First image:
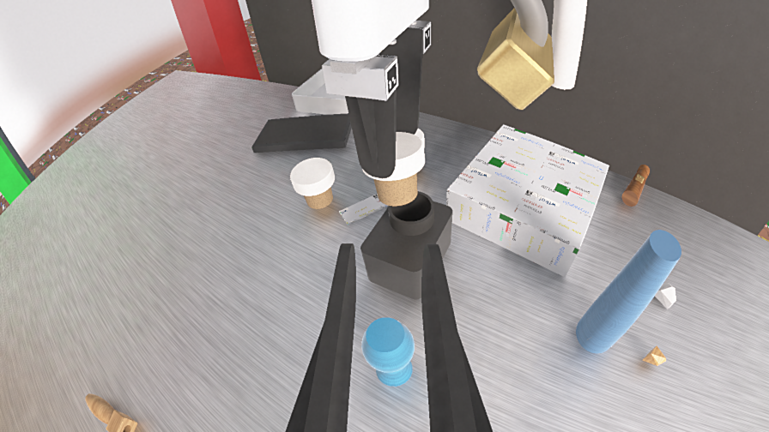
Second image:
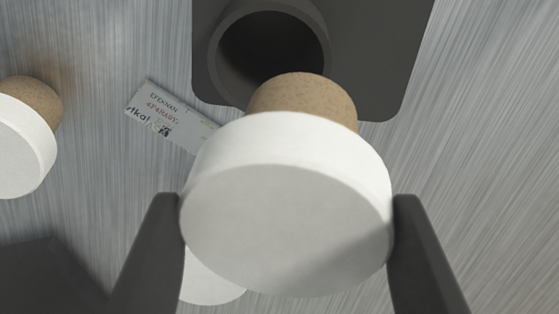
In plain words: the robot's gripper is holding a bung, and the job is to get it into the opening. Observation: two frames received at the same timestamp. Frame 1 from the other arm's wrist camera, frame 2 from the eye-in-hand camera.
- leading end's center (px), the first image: [397, 193]
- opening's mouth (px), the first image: [411, 206]
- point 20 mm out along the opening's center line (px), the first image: [409, 188]
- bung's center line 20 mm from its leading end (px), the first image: [394, 170]
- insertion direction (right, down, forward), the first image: [0.10, 0.67, 0.73]
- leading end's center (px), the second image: [301, 120]
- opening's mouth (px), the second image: [269, 64]
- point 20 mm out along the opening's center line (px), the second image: [267, 98]
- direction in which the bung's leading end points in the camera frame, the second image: [0.13, -0.66, 0.74]
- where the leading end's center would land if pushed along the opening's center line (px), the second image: [299, 84]
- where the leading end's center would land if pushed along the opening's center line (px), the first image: [399, 212]
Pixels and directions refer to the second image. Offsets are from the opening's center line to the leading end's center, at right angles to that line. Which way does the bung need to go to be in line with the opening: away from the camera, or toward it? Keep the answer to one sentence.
It needs to go toward the camera.
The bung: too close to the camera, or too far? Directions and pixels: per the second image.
Too far
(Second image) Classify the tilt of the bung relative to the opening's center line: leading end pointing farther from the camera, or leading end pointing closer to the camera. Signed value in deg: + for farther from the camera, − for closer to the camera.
-5
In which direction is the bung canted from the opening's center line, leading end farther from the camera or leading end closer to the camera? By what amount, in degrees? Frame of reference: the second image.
closer, 5°
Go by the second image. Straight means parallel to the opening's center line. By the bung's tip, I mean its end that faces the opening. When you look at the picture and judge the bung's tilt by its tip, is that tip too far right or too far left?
The tip is too far right.
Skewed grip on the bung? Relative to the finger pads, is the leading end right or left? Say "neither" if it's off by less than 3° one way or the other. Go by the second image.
right
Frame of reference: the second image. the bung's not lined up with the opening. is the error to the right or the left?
to the right
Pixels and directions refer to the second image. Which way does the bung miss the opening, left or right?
right
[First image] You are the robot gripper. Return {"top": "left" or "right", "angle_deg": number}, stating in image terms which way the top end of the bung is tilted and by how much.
{"top": "left", "angle_deg": 2}
